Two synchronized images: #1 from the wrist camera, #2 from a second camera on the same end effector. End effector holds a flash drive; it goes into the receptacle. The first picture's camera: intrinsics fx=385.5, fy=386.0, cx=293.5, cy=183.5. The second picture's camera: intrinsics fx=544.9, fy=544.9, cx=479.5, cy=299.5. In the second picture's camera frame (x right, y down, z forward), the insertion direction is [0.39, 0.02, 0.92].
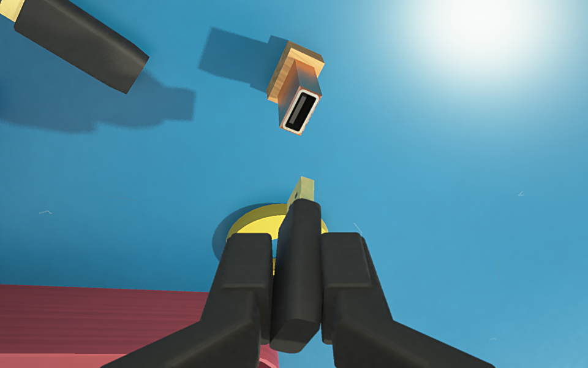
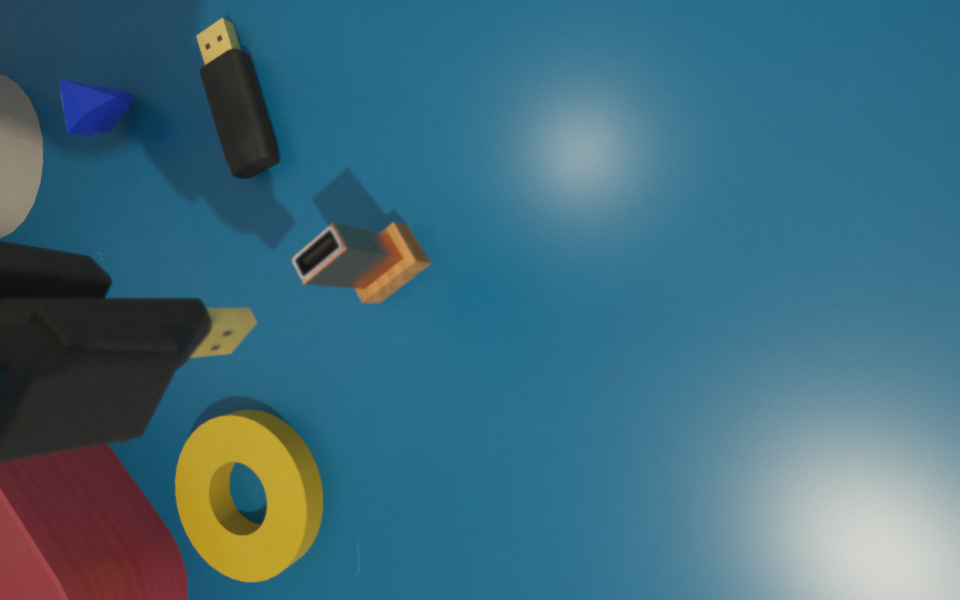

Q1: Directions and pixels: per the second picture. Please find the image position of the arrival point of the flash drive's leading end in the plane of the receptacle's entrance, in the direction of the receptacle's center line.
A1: (277, 329)
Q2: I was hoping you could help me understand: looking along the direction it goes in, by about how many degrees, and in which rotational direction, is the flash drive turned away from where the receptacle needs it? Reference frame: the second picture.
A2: 4.2° counterclockwise
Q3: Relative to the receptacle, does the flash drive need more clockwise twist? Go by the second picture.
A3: Yes.
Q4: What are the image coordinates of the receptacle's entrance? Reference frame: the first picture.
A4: (300, 112)
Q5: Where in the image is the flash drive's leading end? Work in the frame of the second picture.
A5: (240, 330)
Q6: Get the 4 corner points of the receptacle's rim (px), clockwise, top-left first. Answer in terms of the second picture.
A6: (294, 259), (330, 229), (339, 246), (303, 277)
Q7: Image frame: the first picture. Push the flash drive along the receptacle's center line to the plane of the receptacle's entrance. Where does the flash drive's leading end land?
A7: (298, 171)
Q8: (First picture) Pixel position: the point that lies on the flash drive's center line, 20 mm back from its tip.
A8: (298, 239)
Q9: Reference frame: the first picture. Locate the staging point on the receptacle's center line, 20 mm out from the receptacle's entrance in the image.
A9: (305, 144)
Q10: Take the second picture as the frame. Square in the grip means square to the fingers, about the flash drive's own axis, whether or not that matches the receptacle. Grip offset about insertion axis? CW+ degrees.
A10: +21.5°
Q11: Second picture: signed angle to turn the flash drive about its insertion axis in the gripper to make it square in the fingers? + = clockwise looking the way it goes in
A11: -21.5°
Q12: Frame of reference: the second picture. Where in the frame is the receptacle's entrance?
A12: (316, 253)
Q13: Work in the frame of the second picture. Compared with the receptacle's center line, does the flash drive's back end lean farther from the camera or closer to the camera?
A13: farther
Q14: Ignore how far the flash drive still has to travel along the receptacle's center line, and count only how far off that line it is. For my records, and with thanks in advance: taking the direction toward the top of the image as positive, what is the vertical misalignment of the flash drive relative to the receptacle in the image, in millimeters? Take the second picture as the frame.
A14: -19 mm
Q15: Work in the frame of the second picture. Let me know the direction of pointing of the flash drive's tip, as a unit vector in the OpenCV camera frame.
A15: [0.50, -0.01, 0.86]
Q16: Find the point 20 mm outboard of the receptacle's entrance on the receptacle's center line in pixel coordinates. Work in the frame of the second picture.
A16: (251, 243)
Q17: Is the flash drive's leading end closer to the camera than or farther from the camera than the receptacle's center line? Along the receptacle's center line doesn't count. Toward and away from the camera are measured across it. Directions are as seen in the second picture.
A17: farther
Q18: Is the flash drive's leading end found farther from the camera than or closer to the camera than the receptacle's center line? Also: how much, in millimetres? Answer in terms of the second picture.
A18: 11 mm farther
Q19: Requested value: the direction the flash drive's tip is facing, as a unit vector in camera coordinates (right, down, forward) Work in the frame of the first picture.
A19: [0.04, -0.65, 0.76]
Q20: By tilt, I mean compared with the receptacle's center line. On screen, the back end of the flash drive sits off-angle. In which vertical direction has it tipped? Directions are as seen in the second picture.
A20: Down
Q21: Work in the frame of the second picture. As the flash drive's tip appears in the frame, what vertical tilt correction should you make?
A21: Tip tilted down
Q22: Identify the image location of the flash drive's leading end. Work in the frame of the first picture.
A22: (300, 191)
